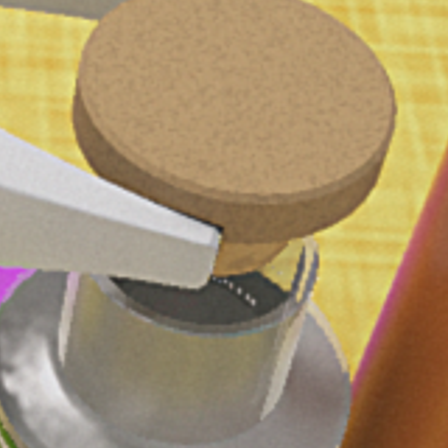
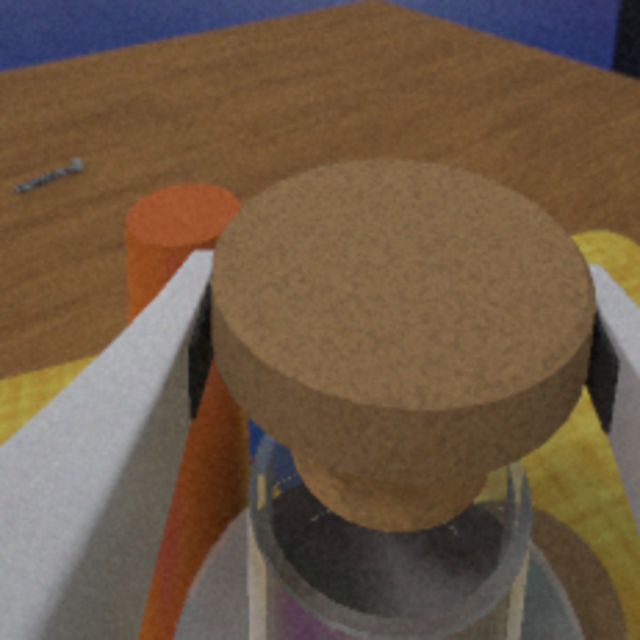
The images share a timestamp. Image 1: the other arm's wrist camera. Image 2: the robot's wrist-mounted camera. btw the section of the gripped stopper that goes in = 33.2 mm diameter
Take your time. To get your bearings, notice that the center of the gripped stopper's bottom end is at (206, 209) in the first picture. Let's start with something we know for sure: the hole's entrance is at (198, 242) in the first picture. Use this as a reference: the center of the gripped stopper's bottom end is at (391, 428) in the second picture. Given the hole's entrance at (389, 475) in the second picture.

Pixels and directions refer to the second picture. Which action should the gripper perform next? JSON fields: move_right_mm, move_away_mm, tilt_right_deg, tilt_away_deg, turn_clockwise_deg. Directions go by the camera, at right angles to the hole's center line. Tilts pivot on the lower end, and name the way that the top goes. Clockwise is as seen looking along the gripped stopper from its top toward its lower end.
{"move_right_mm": 0.1, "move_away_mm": 0.0, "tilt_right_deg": 0, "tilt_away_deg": 0, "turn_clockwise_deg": 0}
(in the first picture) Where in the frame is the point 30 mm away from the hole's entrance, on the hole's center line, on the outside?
(230, 107)
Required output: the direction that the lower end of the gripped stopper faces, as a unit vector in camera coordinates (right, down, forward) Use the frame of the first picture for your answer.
[-0.03, 0.70, 0.71]
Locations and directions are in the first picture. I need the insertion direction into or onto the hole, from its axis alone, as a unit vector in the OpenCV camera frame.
[-0.03, 0.70, 0.71]
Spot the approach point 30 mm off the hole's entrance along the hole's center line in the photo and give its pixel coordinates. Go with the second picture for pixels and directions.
(398, 284)
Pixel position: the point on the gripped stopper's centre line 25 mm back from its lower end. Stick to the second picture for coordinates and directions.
(400, 264)
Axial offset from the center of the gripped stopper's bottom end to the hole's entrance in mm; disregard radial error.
7.7 mm
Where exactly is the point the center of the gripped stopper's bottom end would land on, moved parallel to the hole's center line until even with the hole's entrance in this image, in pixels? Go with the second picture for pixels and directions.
(388, 475)
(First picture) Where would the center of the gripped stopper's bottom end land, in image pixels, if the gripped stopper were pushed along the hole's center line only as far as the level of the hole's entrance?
(198, 242)
